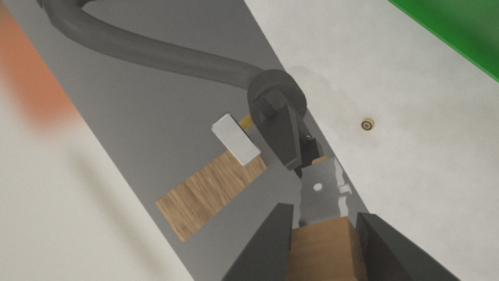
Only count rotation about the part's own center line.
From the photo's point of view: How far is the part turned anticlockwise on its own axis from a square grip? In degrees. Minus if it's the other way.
32
